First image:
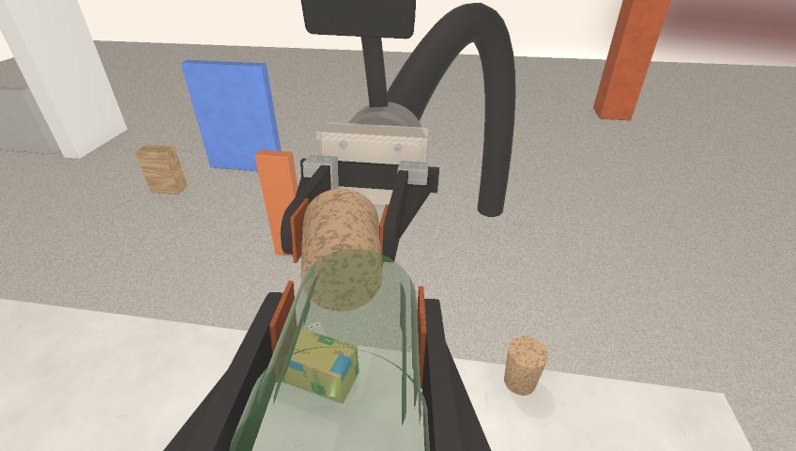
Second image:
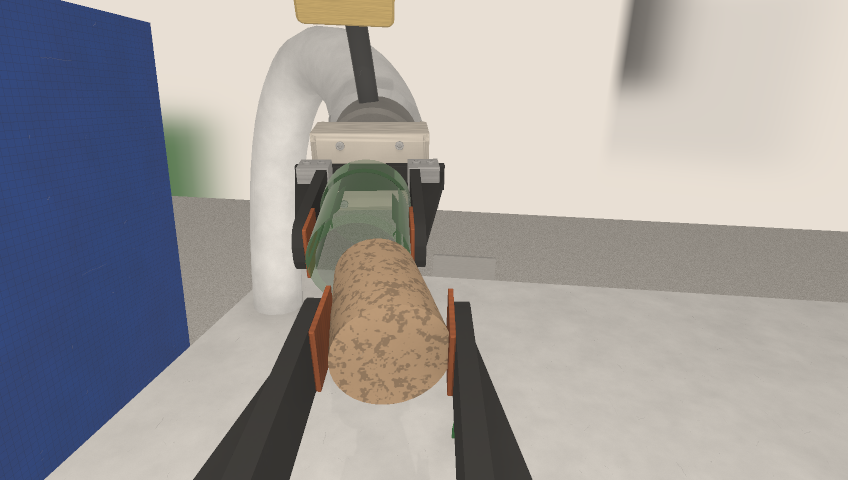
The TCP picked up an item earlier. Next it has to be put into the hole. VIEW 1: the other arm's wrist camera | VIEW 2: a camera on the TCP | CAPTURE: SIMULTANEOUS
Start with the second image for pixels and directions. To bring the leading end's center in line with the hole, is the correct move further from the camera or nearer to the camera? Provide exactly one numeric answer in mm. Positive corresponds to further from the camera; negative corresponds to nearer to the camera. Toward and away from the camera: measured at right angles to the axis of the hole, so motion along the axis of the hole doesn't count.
1.7

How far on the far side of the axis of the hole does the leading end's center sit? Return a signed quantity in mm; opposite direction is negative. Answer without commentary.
-1.7

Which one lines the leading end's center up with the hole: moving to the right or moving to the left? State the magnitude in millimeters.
6.9 mm left

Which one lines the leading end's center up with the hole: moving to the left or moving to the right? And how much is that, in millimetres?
6.9 mm left

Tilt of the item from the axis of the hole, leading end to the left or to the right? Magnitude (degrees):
7.6° left

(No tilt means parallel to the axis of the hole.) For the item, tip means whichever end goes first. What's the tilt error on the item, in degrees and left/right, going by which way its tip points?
7.6° left

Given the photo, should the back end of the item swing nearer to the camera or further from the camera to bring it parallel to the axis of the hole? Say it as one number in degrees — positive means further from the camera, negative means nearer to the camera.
2.4

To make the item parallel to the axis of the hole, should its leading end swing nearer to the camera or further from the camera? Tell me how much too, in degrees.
2.4° nearer

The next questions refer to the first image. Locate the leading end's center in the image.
[341, 279]

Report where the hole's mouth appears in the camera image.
[357, 300]

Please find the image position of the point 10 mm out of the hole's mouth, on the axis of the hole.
[360, 284]

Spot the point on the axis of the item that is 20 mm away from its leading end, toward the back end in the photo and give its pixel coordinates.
[341, 251]

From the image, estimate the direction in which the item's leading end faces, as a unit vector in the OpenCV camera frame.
[0.11, 0.45, -0.88]

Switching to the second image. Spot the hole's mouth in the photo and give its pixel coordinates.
[358, 261]

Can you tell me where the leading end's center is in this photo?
[375, 275]

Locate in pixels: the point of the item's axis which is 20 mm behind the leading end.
[381, 305]

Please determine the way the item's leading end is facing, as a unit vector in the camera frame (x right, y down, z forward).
[-0.18, -0.42, 0.89]

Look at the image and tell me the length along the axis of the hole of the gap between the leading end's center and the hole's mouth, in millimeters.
11.6

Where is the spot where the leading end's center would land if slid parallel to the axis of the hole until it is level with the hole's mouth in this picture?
[376, 259]

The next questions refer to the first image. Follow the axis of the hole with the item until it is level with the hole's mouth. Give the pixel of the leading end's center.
[337, 297]

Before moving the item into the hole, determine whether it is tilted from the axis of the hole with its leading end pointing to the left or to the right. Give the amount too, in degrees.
7.9° right

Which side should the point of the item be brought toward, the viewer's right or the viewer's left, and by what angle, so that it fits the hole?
The viewer's left, 7.9°
